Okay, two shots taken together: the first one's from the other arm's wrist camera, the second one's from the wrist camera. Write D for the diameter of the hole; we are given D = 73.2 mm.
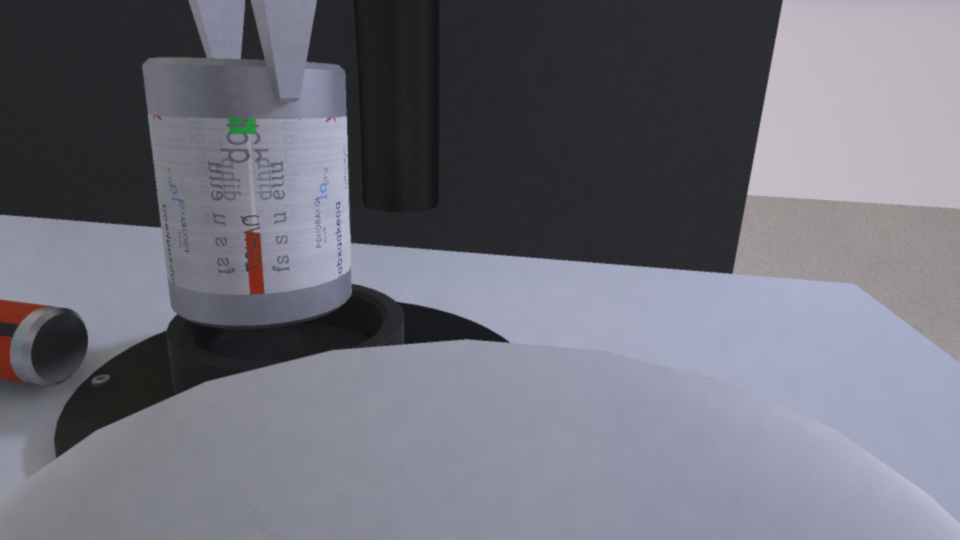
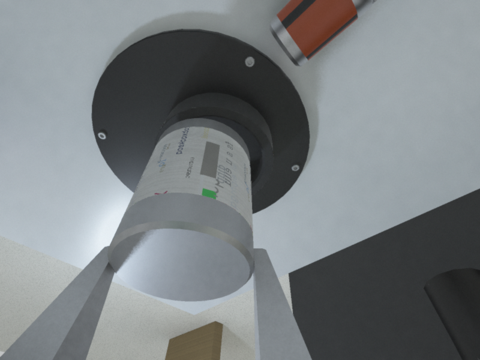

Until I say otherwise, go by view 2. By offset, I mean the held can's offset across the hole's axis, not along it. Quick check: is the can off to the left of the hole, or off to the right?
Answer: It's off to the left.

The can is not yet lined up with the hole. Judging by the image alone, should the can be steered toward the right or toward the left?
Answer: Toward the right

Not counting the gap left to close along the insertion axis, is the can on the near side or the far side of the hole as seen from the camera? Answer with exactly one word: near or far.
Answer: near

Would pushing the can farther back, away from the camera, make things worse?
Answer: No

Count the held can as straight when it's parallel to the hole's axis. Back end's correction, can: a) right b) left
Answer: b
